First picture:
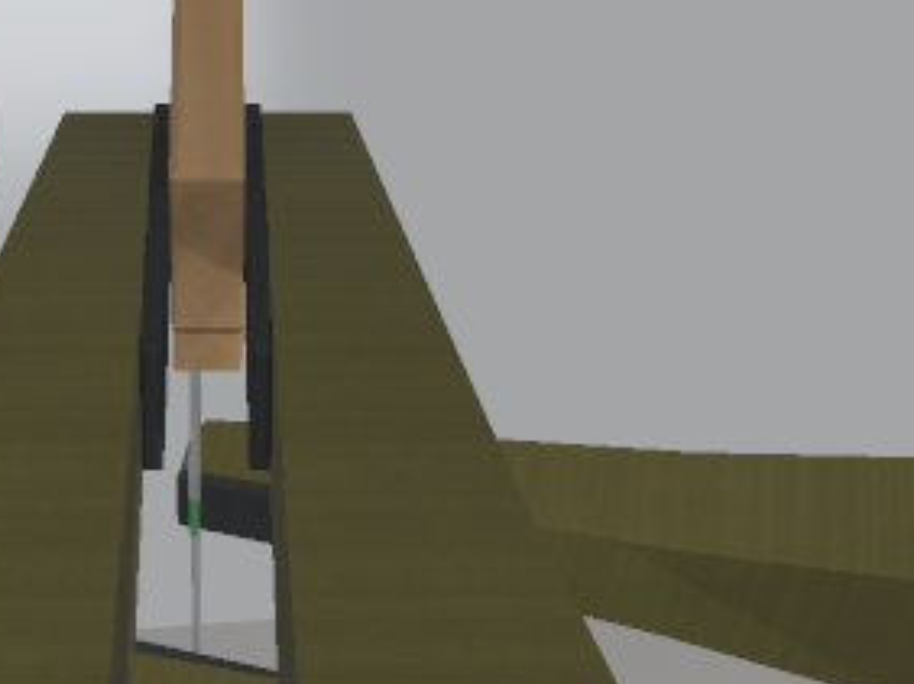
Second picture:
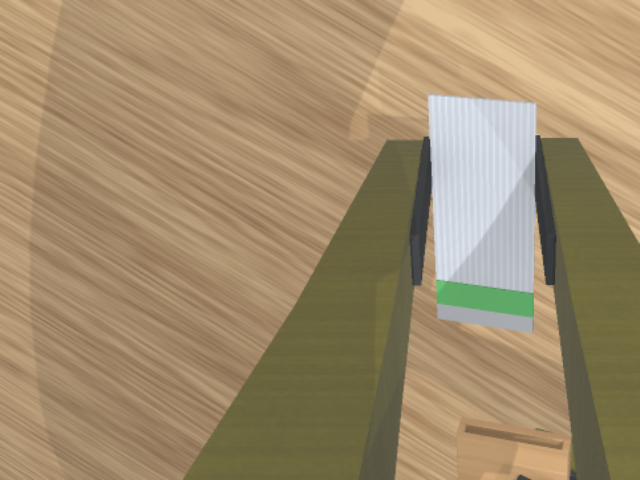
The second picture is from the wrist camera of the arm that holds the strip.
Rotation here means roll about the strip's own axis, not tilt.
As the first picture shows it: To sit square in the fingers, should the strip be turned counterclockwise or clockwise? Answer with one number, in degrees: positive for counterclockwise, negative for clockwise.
-13

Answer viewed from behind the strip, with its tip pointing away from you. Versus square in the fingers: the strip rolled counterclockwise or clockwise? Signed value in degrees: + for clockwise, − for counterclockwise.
13

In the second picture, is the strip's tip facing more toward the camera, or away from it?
Away
